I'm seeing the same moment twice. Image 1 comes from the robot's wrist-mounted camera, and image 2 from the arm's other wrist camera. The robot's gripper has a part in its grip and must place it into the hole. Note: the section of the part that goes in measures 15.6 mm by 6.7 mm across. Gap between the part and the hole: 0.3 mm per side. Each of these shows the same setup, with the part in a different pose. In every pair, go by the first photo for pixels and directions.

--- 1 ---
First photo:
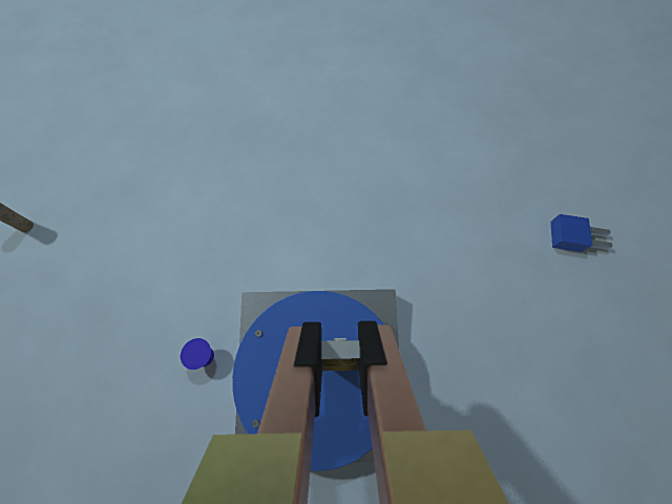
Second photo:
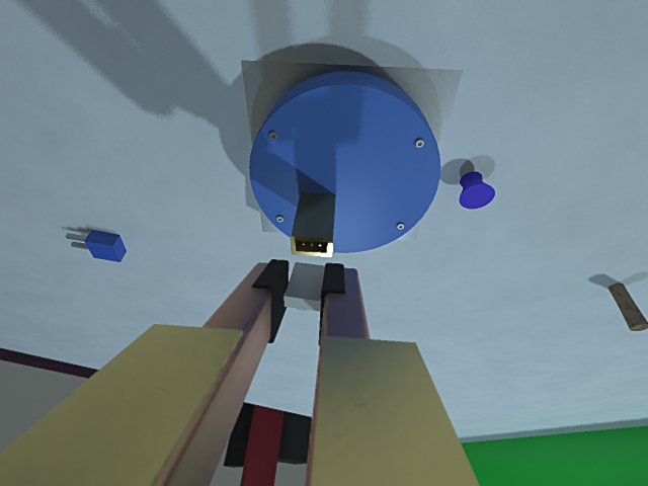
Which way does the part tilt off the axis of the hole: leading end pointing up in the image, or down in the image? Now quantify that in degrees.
0°
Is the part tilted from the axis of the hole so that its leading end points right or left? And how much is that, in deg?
left, 5°
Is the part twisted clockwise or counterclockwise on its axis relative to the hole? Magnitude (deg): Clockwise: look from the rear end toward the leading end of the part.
0°
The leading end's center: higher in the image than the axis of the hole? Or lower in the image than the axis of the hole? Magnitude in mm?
higher, 6 mm
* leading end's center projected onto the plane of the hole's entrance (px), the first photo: [337, 346]

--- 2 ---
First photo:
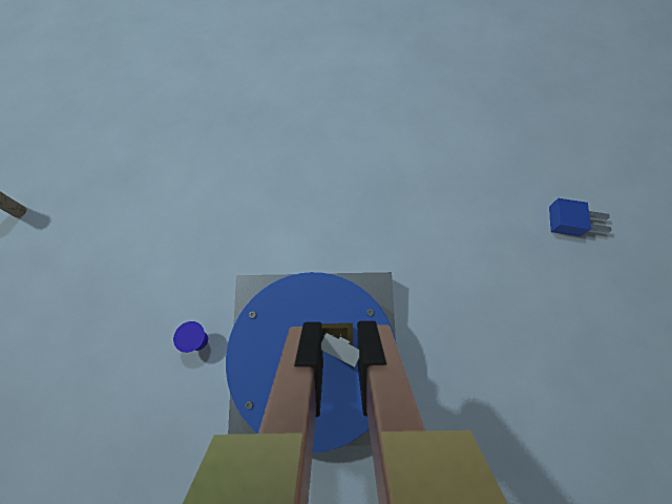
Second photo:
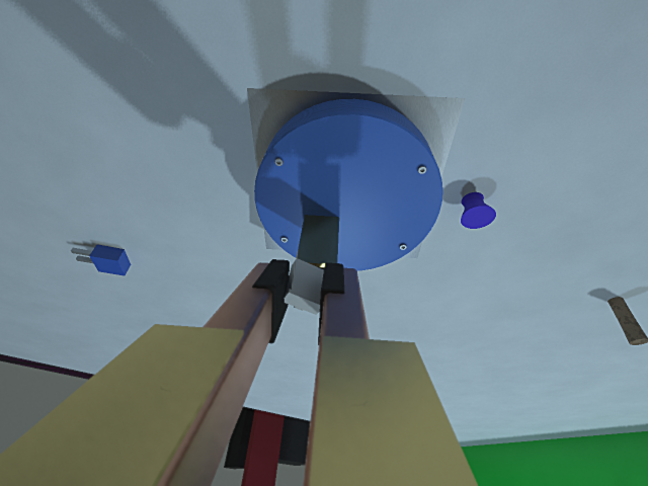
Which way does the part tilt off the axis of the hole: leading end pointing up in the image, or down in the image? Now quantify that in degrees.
0°
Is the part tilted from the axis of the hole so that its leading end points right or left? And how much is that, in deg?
0°
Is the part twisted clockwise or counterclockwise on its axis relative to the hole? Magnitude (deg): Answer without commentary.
clockwise, 27°
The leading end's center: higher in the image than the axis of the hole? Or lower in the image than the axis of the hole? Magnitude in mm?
lower, 6 mm
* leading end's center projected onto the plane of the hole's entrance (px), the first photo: [340, 347]

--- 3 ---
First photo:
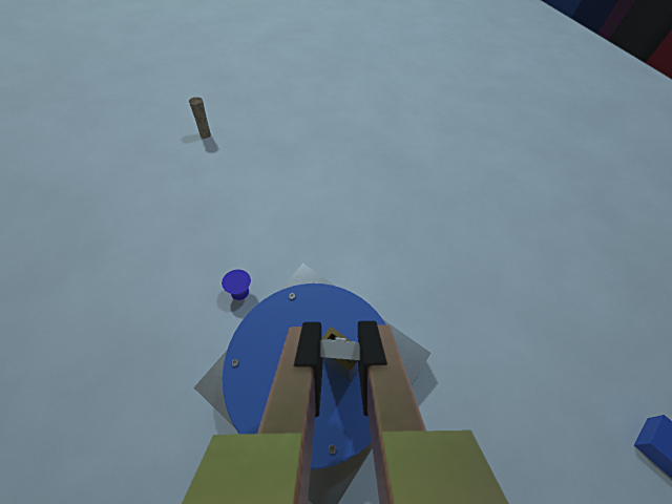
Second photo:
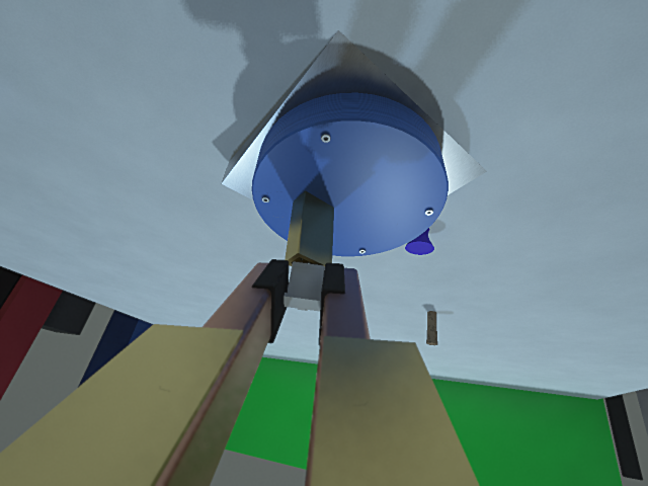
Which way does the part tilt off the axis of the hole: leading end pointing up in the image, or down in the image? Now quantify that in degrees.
up, 14°
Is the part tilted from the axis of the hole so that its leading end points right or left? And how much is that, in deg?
left, 1°
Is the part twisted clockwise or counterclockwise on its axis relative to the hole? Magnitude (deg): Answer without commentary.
counterclockwise, 32°
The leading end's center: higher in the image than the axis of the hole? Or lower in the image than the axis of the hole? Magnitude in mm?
0 mm
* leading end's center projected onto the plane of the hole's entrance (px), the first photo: [340, 348]

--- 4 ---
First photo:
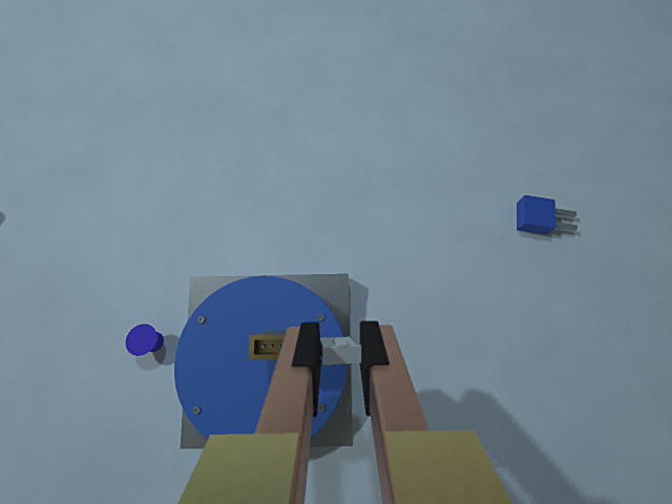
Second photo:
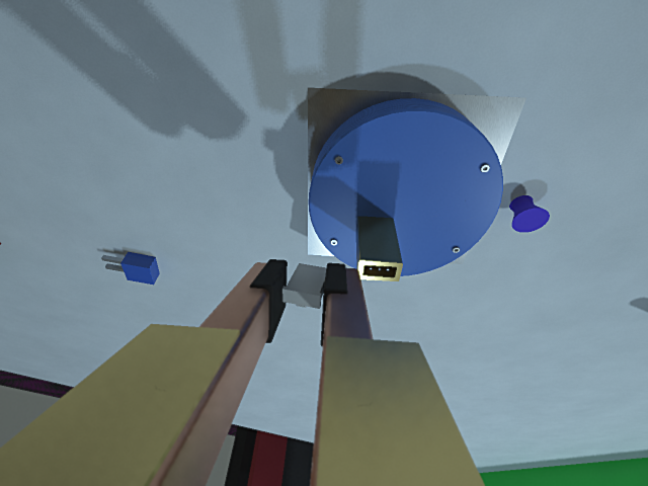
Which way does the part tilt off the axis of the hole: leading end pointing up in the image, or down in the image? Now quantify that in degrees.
up, 7°
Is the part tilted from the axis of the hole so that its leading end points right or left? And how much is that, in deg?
left, 10°
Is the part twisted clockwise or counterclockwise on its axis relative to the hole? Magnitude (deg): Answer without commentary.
0°
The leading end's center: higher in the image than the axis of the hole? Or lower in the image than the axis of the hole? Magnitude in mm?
higher, 2 mm
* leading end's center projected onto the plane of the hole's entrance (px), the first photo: [334, 343]
